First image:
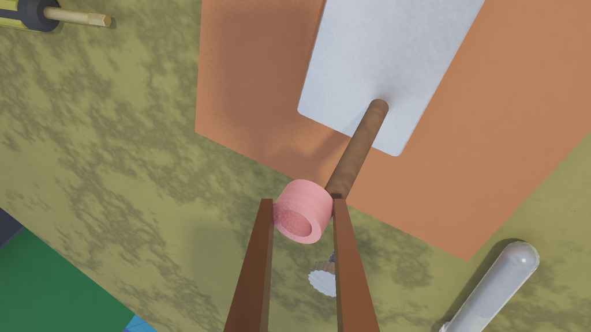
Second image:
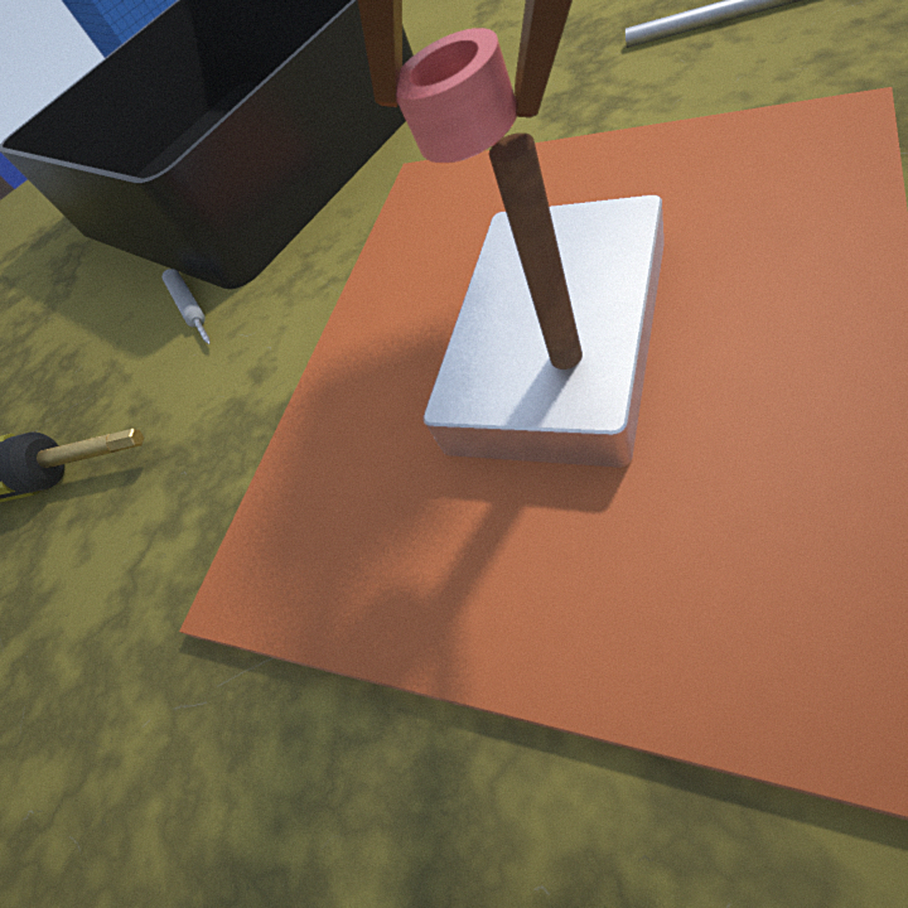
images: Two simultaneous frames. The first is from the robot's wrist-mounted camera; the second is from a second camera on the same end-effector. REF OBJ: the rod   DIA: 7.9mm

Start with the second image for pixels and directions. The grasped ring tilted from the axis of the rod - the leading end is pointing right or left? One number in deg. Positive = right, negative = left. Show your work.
Leading end at [468, 129]
10 mm back along its center line: [445, 69]
If it were straight, that would be at [448, 67]
The difference has a component of 3.4 px left
At about 6.65 px/mm, that's 3.4 / 6.65 = 0.5 mm
Its rear end leans asin(0.5 / 10) = 3° that way, so its leading end points right
Answer: 3

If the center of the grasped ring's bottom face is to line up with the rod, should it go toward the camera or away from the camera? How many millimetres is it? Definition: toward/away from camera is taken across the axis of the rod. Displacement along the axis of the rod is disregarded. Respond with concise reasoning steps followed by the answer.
The second image: leading end at [468, 129], rod at [511, 147]
The first image: leading end at [310, 199], rod at [333, 197]
Let g be the gap along the axis, d the offset away from the second image's camera, and s the offset to the right in the second image
s ≈ -5.9 mm
In the second image it looks 4.8 mm out along the axis: 0.87 g + 0.49 d + 0.01 s = 4.8
In the first image it looks 4.0 mm out along the axis: 0.75 g - 0.6 d - 0.28 s = 4.0
Solving: g = 4.6 mm, d = 1.8 mm
Answer: Toward, 1.8 mm
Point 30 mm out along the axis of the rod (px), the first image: [296, 269]
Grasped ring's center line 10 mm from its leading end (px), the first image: [296, 221]
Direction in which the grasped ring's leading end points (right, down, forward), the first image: [0.44, -0.62, 0.65]
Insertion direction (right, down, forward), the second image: [0.32, 0.52, 0.79]
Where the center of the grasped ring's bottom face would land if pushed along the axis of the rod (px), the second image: [476, 154]
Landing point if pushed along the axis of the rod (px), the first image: [315, 190]
